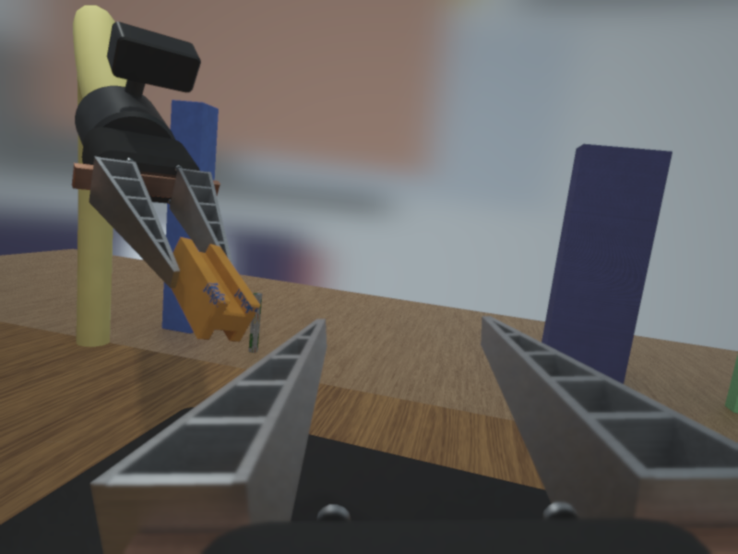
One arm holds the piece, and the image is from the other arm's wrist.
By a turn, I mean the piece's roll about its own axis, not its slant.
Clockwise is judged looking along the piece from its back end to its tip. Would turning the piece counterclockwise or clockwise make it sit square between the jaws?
clockwise
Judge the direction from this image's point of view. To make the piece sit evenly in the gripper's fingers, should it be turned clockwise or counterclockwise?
counterclockwise
